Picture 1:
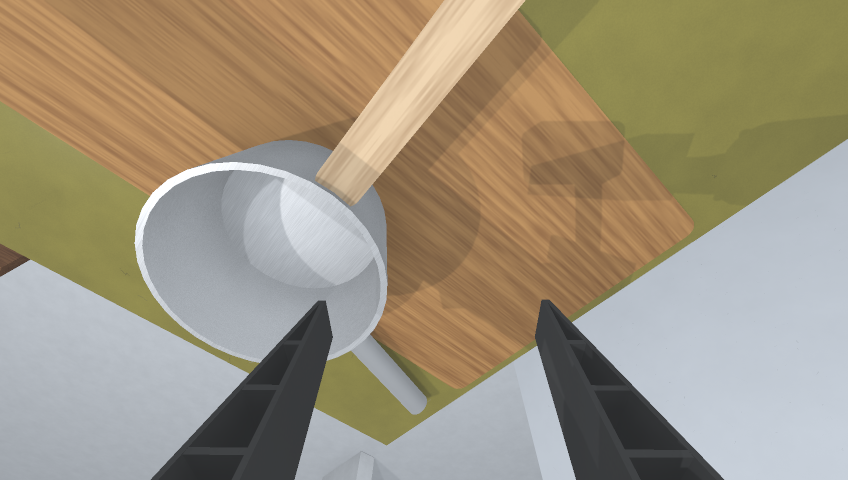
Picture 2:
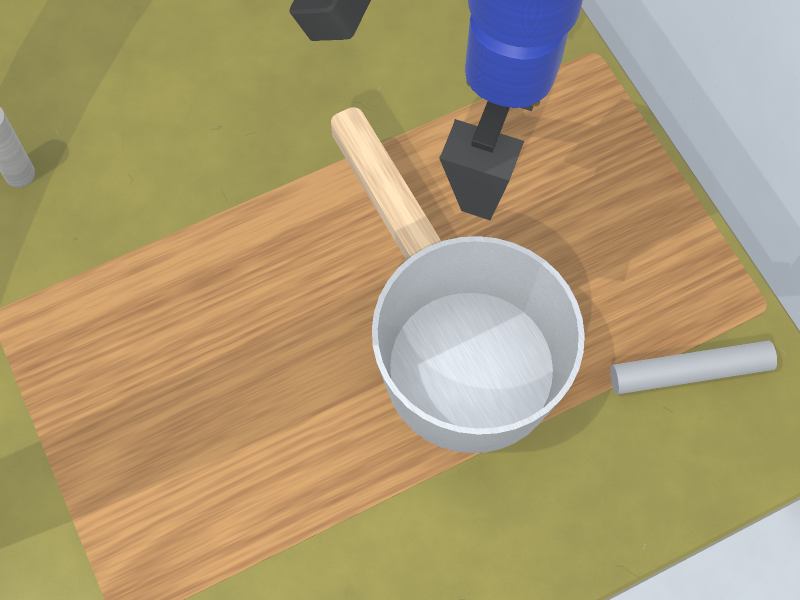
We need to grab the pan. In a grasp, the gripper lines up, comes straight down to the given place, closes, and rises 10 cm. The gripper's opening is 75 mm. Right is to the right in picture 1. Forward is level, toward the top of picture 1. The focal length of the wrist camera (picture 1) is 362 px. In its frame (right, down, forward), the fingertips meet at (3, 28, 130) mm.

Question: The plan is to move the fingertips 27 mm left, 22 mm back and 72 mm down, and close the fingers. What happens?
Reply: It's held firmly, and lifts cleanly.
